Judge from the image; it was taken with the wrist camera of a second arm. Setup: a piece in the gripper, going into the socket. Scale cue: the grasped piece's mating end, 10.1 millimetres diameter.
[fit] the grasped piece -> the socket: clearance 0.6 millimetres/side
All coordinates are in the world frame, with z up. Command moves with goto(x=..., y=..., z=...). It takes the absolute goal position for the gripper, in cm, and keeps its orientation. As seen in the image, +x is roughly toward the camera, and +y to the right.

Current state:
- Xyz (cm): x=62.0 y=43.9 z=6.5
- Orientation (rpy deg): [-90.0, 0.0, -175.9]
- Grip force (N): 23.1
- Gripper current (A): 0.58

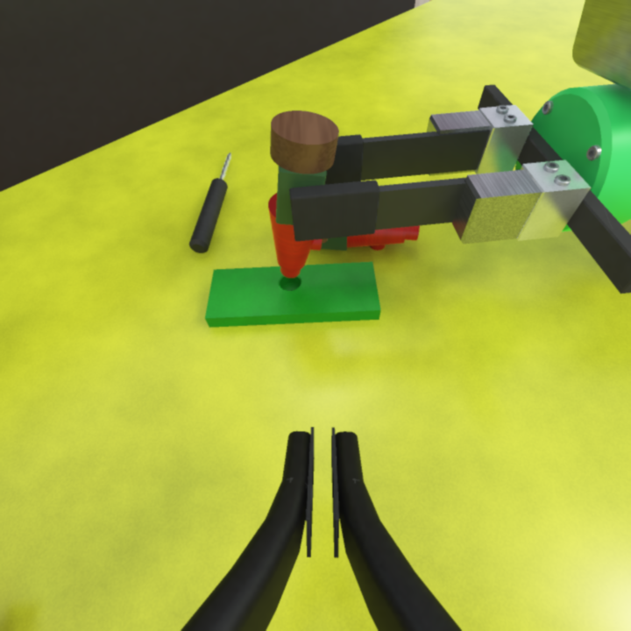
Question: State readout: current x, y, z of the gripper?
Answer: x=62.0 y=43.9 z=6.5
